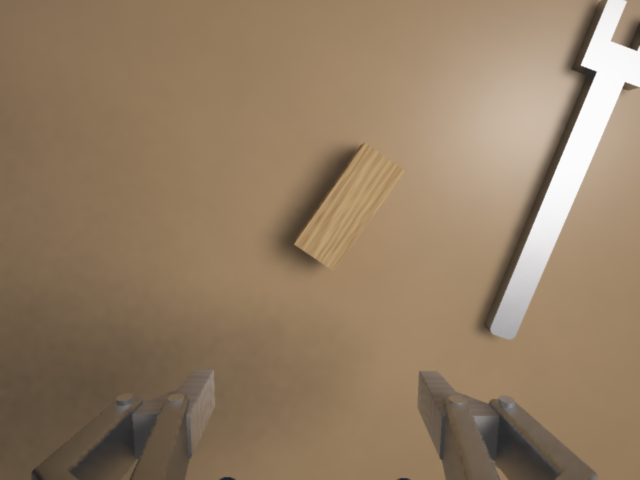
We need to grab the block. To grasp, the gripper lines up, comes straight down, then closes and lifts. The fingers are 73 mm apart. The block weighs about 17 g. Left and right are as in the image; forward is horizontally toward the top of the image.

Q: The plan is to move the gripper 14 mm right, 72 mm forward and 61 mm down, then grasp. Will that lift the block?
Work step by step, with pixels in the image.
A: Open fingertips: [268, 182] and [421, 184]
Their height above the table: 11 mm
Way in: clear.
The fingers overlap it by 11 mm from their tips.
Width at the pads: 31 mm
Once gripped, the pads press on it head-on.
Weight: about 17 g
Center of mass: [347, 206], 14 mm horizontally from the middle of where it's gripped
The pads can hold that.
Answer: Yes.

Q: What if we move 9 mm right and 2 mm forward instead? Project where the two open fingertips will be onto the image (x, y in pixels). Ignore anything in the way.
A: [239, 382] and [443, 384]
